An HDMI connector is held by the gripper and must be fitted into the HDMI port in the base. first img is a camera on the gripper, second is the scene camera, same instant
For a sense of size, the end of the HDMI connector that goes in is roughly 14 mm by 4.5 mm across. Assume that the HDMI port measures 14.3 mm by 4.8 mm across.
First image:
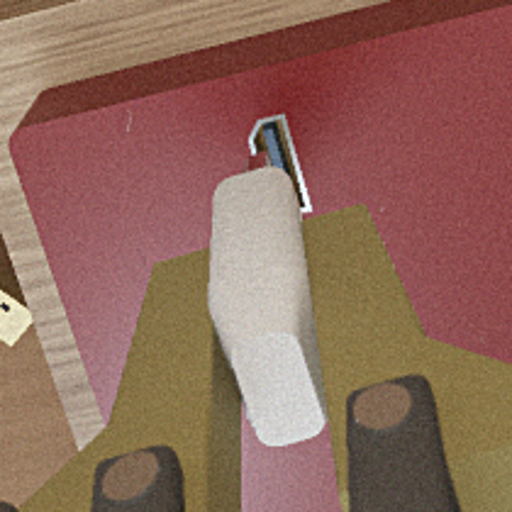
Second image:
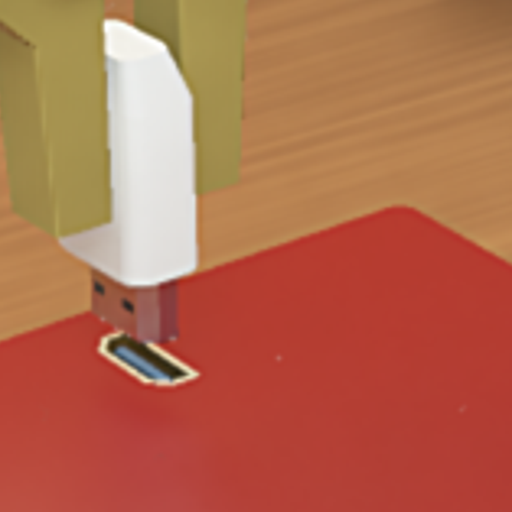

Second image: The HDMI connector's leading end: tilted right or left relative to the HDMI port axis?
left

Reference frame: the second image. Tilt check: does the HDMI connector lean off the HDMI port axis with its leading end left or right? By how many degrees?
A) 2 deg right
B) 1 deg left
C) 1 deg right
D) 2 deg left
D

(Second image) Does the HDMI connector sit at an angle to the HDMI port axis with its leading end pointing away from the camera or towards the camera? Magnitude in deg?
1 deg towards

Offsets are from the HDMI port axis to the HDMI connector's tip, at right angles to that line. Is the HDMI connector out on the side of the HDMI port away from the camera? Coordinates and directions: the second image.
No

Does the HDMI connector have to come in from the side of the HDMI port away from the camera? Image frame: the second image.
No
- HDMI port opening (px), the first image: (277, 167)
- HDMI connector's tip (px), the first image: (265, 199)
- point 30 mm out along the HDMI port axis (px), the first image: (280, 292)
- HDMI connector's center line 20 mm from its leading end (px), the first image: (270, 284)
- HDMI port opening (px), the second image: (143, 359)
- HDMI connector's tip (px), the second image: (130, 323)
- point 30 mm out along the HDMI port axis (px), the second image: (127, 137)
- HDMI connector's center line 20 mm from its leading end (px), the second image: (124, 173)
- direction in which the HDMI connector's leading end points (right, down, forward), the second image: [0.06, 0.92, 0.39]
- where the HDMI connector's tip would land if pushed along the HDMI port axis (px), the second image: (133, 368)
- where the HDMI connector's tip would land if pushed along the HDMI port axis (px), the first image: (265, 178)

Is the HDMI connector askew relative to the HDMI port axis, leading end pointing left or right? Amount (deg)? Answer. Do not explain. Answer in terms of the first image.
2 deg left

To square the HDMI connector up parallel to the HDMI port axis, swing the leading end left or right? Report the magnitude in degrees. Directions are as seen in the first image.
2 deg right

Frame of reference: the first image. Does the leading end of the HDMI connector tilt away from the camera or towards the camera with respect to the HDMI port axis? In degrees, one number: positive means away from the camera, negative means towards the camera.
1
